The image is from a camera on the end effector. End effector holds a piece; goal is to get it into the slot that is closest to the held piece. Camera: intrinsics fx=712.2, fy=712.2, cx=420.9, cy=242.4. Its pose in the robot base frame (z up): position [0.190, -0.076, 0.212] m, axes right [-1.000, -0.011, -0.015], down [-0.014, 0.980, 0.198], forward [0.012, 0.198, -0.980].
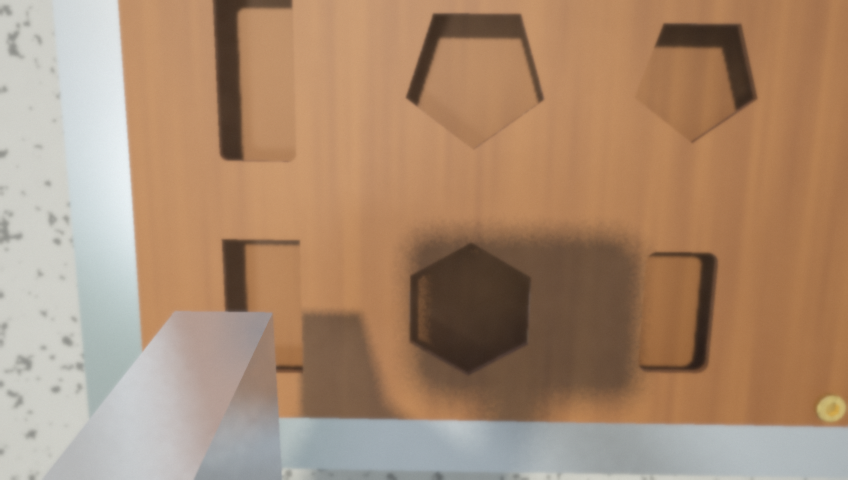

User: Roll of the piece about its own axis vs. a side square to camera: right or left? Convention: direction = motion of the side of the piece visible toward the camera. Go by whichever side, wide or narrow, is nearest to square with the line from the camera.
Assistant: left

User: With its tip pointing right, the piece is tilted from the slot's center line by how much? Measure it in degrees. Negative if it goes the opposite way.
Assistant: -1

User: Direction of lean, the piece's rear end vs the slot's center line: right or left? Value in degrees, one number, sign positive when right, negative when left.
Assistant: 1

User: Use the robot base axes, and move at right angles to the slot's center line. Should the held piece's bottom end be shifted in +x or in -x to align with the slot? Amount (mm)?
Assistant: +x, 10 mm

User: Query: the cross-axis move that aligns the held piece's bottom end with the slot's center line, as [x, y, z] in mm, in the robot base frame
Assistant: [9.7, 4.2, 0.0]

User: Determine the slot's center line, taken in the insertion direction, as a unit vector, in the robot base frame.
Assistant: [0.00, 0.00, -1.00]

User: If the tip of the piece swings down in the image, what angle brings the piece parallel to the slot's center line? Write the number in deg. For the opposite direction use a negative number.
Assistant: 7

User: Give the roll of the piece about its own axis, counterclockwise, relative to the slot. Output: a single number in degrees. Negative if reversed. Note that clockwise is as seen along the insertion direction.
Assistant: 0

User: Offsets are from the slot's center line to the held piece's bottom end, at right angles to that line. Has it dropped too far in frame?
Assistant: No

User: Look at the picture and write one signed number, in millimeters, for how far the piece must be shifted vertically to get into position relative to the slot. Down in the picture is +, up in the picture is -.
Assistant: +4 mm

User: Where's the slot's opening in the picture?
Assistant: (263, 307)

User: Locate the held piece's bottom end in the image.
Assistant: (231, 397)

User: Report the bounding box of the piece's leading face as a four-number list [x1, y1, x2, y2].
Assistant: [175, 310, 282, 478]

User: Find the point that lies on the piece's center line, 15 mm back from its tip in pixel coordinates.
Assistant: (202, 457)

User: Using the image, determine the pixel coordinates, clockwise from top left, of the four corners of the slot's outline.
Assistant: (221, 239), (299, 240), (302, 373), (227, 372)

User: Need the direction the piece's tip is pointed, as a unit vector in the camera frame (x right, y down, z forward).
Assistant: [0.00, -0.32, 0.95]

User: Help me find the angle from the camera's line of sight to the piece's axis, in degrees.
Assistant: 34°

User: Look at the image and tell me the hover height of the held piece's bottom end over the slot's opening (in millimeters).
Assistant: 62 mm

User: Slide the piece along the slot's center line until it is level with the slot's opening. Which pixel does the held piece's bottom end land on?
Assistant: (302, 291)
